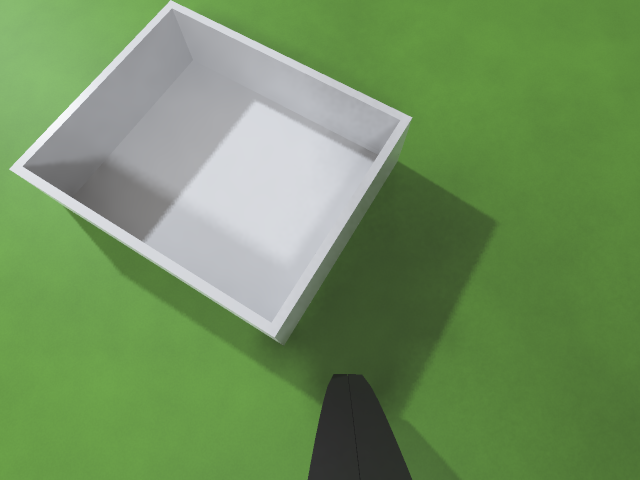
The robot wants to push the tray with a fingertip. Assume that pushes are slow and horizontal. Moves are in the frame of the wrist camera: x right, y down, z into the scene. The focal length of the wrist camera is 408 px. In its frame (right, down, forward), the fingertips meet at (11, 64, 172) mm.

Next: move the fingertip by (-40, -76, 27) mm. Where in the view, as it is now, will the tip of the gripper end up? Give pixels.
(261, 214)

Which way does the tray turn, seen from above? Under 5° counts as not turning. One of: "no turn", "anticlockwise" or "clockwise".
no turn
